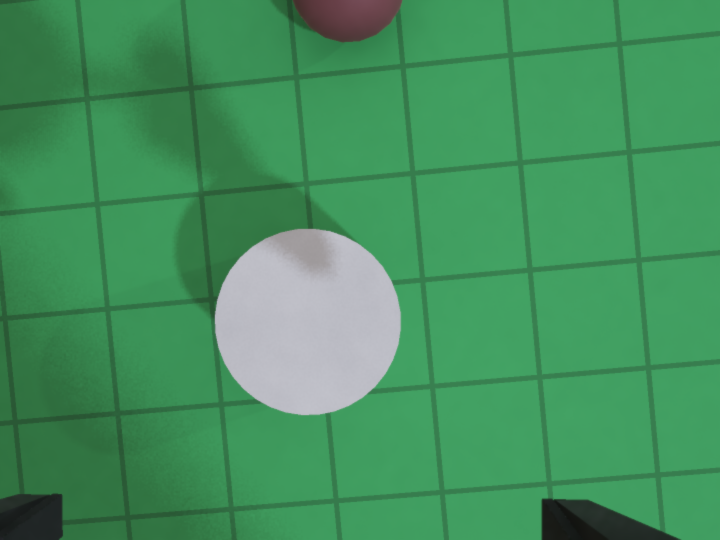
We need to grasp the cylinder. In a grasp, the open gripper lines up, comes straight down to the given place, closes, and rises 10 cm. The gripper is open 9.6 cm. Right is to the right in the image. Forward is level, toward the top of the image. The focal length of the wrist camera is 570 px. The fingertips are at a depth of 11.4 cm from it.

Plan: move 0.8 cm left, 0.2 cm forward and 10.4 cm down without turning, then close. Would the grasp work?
No

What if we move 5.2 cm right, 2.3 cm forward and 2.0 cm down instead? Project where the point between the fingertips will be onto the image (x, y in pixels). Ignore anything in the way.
(535, 384)

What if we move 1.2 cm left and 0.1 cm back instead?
(241, 520)

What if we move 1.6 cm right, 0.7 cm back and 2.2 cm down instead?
(378, 507)

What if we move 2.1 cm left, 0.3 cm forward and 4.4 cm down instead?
(244, 436)

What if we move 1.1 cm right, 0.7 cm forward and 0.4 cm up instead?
(355, 490)

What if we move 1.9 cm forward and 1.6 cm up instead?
(286, 450)
